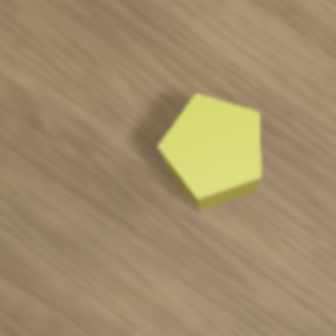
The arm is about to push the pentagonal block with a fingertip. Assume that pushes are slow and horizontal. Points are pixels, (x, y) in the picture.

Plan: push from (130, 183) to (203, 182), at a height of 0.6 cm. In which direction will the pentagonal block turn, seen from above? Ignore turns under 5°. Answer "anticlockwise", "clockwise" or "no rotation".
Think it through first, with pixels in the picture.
In the picture, it goes mostly right.
The center of mass is at (214, 155). Projected to the push's height, it's at (214, 161).
The push's line passes below the center of mass.
Pushing right, below the center of mass, turns it counterclockwise.
Answer: anticlockwise
